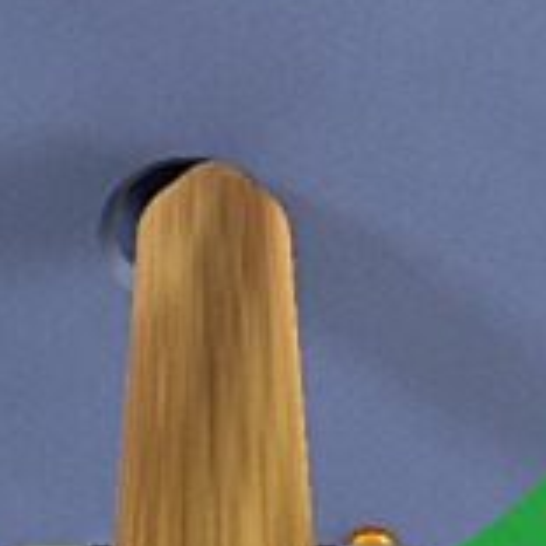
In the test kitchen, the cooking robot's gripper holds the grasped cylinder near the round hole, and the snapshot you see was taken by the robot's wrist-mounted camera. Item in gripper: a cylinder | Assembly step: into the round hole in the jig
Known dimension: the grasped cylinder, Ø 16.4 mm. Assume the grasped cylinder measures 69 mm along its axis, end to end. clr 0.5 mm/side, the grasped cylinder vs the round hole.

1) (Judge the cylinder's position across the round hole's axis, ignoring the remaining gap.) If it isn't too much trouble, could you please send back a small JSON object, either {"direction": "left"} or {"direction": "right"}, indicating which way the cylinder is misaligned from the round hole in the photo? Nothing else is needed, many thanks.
{"direction": "right"}
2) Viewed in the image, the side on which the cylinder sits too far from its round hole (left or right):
Right
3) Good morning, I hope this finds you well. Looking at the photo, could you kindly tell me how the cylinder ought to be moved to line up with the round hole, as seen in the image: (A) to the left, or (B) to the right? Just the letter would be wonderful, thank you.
A
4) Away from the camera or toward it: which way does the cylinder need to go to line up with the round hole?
away
